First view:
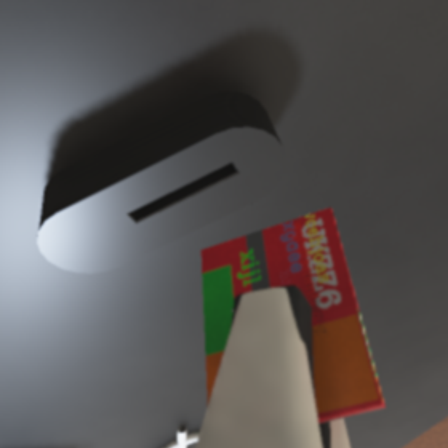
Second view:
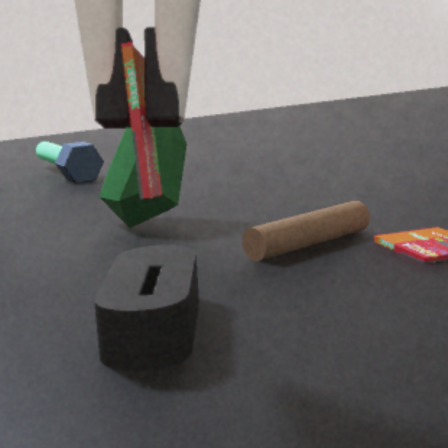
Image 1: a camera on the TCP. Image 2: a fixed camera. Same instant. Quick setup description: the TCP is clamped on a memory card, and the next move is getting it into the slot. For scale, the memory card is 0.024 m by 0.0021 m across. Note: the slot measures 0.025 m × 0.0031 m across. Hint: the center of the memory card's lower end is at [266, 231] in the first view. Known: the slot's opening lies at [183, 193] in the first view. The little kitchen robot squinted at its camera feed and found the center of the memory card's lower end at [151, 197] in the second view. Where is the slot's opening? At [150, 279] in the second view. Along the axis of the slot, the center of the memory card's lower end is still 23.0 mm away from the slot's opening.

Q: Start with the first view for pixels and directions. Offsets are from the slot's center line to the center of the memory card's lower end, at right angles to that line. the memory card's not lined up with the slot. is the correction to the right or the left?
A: to the left
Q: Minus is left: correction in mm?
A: -13 mm
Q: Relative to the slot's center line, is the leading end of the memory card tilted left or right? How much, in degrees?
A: Right, 8°
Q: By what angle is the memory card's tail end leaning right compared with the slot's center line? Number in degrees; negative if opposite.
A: -8
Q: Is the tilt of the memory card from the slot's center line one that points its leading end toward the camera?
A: Yes
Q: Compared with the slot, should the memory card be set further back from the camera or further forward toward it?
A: Further back
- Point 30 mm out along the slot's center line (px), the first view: [204, 308]
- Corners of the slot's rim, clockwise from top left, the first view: [128, 214], [232, 163], [238, 172], [136, 222]
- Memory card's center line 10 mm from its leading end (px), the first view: [273, 281]
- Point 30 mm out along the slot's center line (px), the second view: [141, 157]
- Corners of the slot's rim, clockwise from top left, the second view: [149, 265], [161, 265], [152, 294], [138, 295]
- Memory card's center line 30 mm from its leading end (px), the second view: [135, 60]
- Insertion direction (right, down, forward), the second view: [0.06, 0.98, 0.21]
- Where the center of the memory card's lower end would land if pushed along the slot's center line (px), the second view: [159, 297]
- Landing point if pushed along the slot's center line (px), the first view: [238, 151]
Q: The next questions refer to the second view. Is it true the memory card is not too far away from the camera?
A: Yes
